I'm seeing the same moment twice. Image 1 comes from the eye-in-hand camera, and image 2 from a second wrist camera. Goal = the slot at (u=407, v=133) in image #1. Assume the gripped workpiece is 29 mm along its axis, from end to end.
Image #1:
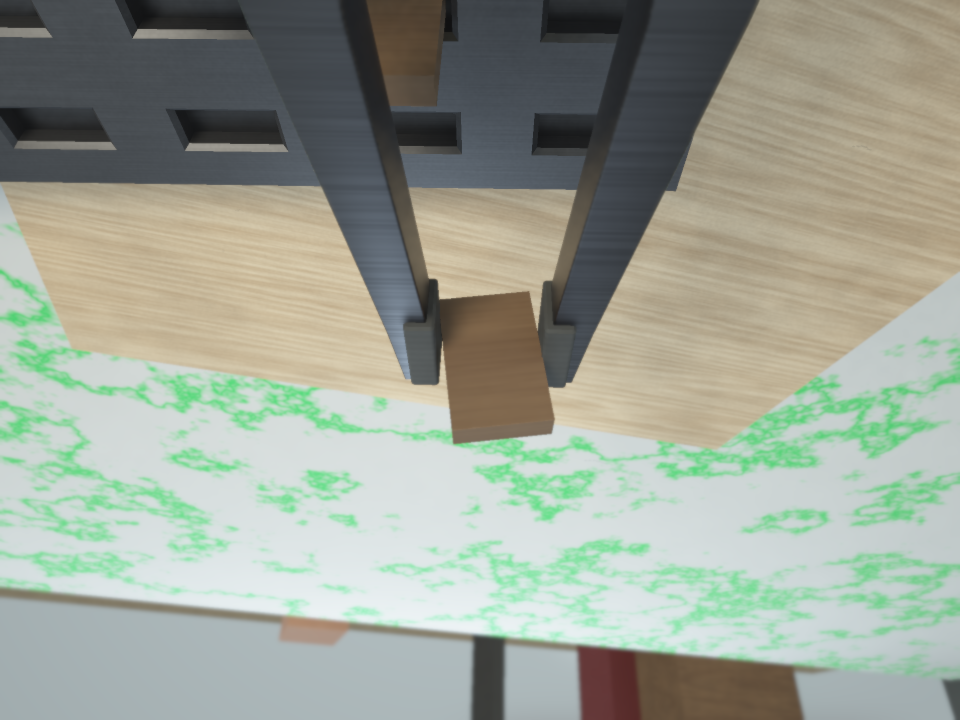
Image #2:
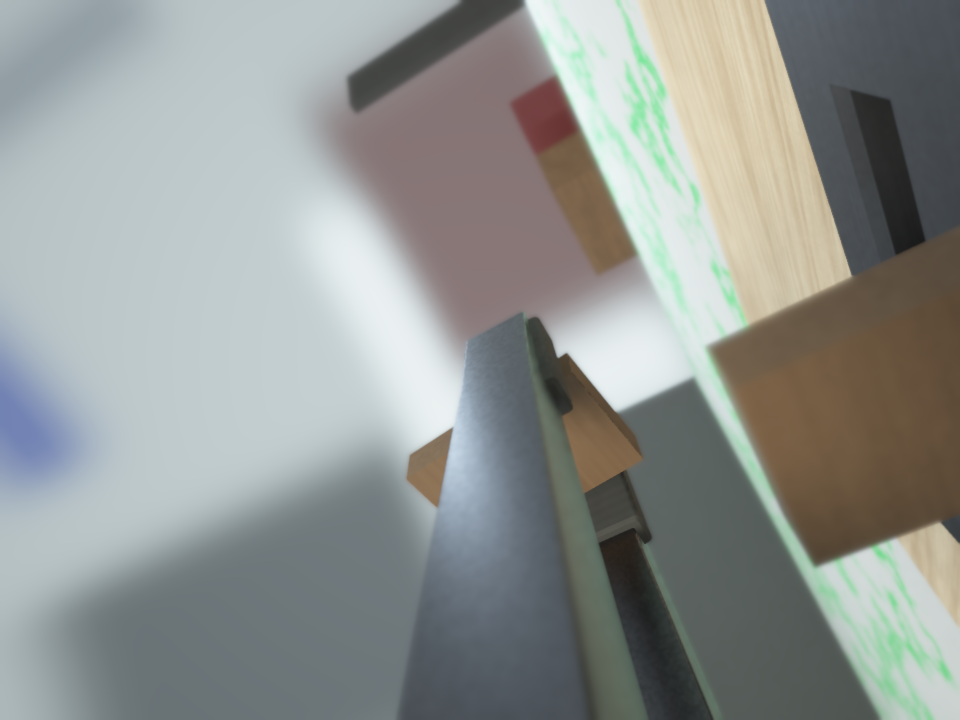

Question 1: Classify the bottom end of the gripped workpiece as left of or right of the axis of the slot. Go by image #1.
right
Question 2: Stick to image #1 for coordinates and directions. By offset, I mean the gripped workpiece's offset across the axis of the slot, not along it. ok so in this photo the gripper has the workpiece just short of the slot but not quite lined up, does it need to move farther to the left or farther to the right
farther to the left
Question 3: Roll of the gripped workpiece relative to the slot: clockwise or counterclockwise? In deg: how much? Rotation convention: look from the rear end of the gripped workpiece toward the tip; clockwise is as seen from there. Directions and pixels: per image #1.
0 deg
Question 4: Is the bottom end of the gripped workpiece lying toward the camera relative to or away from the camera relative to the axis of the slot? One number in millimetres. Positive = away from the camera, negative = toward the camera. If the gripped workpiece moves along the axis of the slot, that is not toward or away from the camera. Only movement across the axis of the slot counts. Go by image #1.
+11
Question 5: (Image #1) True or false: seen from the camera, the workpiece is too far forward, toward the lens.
False
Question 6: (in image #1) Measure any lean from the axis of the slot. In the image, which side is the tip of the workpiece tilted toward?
Left
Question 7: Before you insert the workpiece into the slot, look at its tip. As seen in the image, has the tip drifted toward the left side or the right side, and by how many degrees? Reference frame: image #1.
The left side, 8 degrees
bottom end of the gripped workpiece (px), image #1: [483, 303]
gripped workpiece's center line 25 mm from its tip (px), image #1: [500, 414]
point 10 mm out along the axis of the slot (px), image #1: [403, 165]
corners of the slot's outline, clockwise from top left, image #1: [355, 115], [455, 116], [456, 150], [361, 148]
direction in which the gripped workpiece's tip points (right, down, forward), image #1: [-0.12, -0.83, 0.54]
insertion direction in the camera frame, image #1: [0.02, -0.84, 0.55]
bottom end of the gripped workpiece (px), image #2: [606, 405]
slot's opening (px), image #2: [886, 200]
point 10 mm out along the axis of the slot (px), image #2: [786, 249]
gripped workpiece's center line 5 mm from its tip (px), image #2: [575, 424]
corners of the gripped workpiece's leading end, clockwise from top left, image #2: [567, 351], [635, 435], [644, 459], [572, 372]
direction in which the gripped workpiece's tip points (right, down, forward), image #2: [0.79, -0.54, -0.30]
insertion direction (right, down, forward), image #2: [0.87, -0.44, -0.24]
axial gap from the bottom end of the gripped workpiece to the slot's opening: 35 mm
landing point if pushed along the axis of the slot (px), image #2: [861, 287]
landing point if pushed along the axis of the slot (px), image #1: [487, 182]
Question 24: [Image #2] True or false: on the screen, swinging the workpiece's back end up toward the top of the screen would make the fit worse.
False
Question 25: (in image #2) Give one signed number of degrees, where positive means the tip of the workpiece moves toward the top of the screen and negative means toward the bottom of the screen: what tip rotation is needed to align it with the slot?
-7
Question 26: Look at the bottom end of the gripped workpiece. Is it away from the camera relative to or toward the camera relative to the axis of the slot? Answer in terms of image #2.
away
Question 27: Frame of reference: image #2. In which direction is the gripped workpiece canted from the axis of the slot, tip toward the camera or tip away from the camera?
toward
